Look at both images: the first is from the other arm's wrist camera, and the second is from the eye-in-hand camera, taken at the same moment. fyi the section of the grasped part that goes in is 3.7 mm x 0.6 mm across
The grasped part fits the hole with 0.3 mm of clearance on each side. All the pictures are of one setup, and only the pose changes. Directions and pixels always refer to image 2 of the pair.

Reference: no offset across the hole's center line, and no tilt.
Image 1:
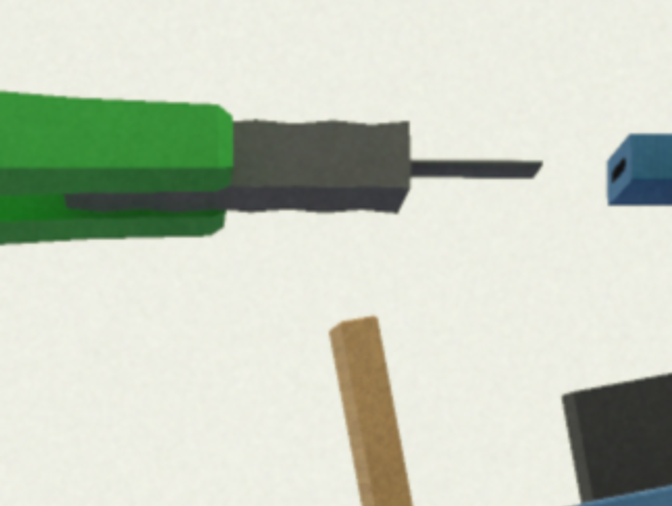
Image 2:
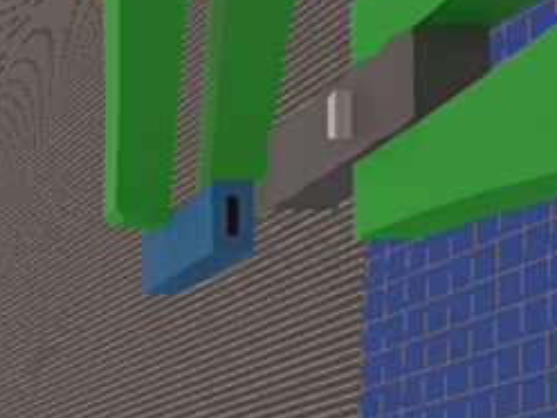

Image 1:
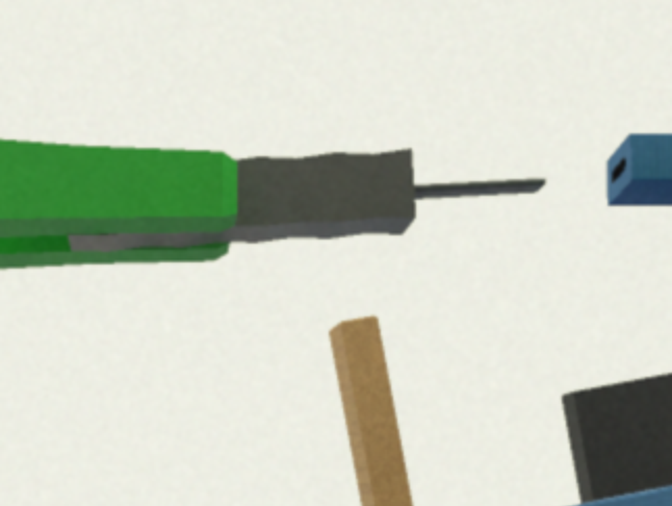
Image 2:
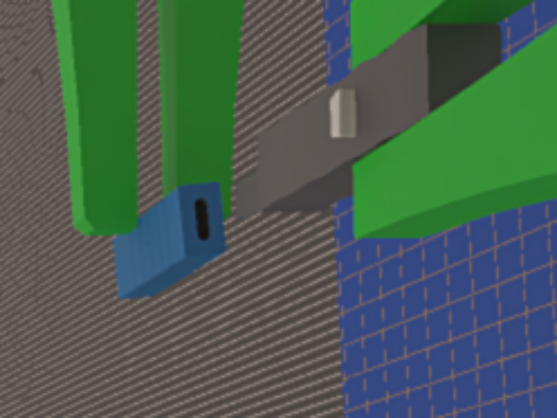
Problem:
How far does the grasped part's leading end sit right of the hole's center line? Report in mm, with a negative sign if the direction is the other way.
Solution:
+1.4
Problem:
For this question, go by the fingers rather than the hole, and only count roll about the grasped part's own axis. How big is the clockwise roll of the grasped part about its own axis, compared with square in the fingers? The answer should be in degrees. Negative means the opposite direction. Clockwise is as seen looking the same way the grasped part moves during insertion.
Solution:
0
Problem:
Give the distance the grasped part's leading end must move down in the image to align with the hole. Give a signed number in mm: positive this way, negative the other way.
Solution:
+0.1

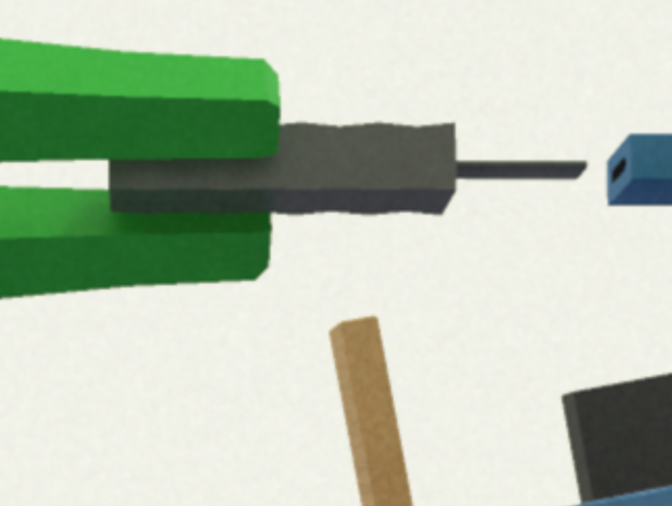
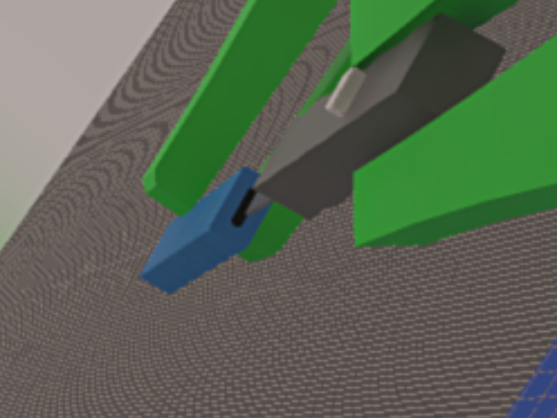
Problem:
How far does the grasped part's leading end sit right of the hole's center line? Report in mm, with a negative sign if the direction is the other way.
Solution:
+0.1
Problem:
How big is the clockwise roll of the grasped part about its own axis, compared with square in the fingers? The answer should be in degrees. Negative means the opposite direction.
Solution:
+30
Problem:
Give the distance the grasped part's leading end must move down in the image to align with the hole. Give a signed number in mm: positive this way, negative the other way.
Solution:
0.0

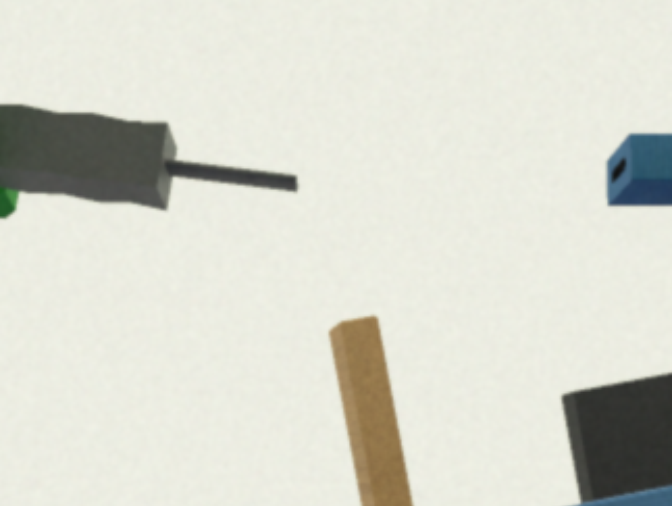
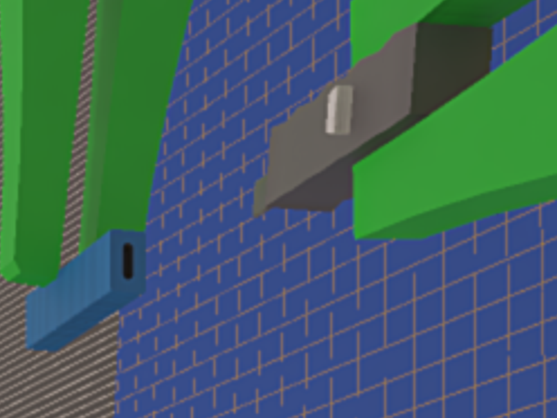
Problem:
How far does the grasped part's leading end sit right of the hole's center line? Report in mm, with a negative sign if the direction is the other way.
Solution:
+0.4
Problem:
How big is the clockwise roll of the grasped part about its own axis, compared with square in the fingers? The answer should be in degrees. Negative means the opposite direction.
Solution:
+5
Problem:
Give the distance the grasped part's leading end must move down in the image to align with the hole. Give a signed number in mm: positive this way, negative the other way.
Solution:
-2.7
